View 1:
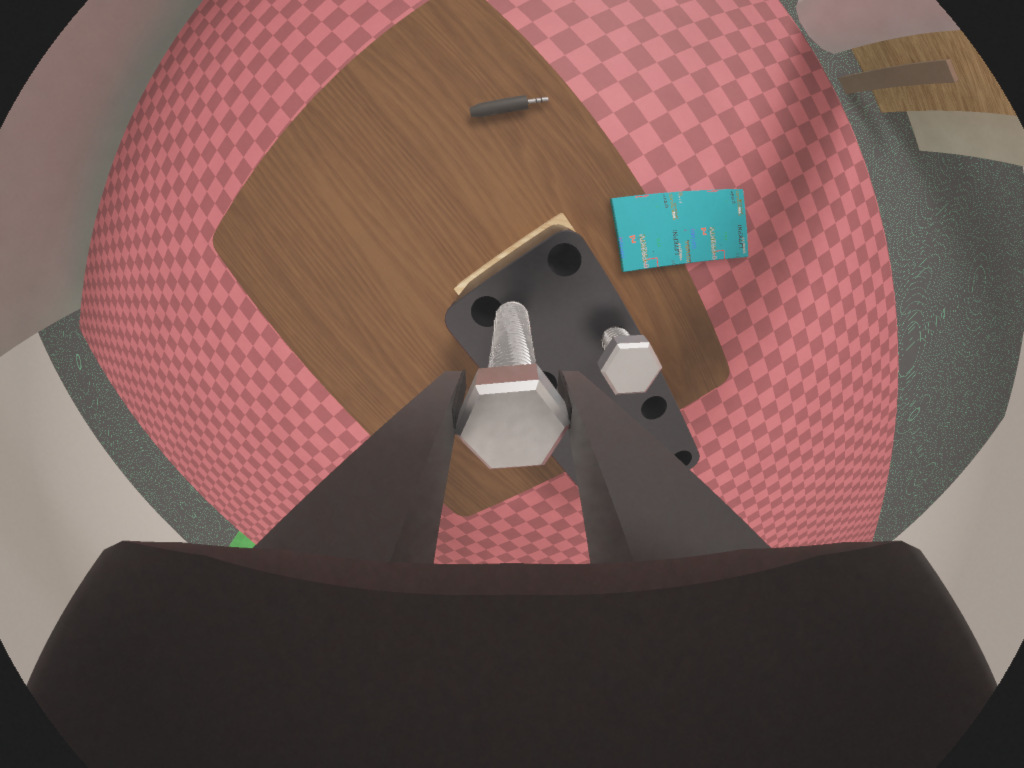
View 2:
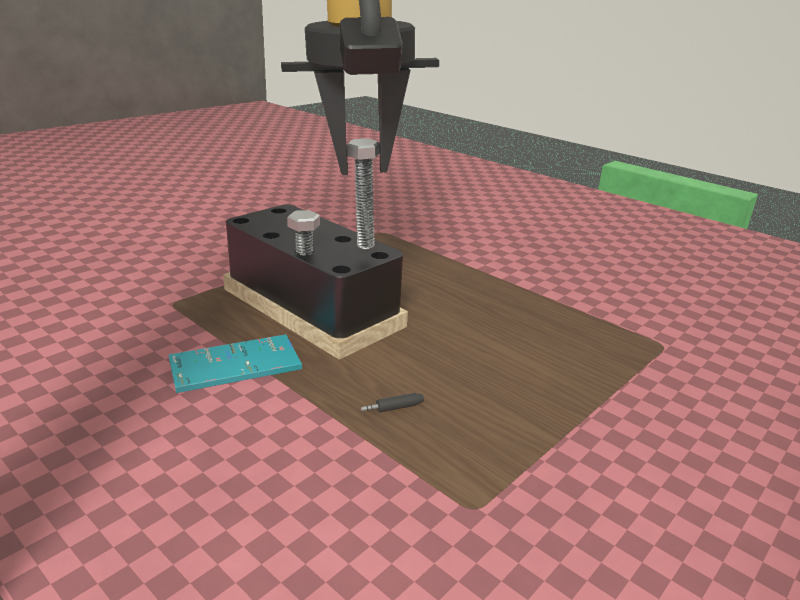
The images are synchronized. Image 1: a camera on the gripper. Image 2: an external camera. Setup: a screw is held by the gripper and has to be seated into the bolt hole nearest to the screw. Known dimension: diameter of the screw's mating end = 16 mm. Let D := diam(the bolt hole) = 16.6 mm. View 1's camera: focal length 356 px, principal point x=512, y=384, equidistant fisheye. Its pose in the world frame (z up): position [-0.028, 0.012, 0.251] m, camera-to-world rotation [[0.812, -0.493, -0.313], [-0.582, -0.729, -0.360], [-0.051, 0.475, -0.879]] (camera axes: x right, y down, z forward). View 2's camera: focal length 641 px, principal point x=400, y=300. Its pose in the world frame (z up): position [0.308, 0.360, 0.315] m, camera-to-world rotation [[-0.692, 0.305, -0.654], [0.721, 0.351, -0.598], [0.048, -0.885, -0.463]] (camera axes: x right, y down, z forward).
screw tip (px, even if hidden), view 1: x=512, y=316
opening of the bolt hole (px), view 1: x=486, y=311
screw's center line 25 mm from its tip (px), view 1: x=512, y=334
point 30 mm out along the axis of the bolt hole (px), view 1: x=478, y=331
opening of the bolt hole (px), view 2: x=379, y=255
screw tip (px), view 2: x=365, y=245
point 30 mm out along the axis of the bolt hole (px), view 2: x=381, y=224
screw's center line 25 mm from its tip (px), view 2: x=365, y=220
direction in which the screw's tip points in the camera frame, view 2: [0.00, 0.87, 0.49]
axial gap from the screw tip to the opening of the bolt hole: 10 mm
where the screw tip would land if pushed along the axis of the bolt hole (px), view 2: x=365, y=256
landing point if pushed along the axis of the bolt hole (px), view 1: x=513, y=310
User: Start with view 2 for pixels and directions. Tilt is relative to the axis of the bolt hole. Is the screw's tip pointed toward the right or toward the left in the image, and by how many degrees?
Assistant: Toward the right, 3°
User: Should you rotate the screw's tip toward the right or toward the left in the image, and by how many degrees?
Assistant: Toward the left, 3°
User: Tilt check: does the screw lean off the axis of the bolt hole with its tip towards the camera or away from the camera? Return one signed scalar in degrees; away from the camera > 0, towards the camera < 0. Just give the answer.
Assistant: +1
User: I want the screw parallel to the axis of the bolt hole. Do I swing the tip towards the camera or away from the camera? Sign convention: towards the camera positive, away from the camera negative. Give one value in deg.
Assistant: +1
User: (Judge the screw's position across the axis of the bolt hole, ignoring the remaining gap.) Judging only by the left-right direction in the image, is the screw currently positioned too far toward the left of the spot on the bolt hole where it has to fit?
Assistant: Yes
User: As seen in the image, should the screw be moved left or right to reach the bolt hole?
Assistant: Right
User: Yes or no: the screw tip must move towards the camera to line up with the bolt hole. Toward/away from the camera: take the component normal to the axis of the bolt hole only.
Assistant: no
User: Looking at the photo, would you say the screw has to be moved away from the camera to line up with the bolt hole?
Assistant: Yes
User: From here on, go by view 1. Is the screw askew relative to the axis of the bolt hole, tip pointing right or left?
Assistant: left
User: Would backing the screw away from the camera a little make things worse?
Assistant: No
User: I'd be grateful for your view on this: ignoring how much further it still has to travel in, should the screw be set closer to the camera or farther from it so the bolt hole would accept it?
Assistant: farther
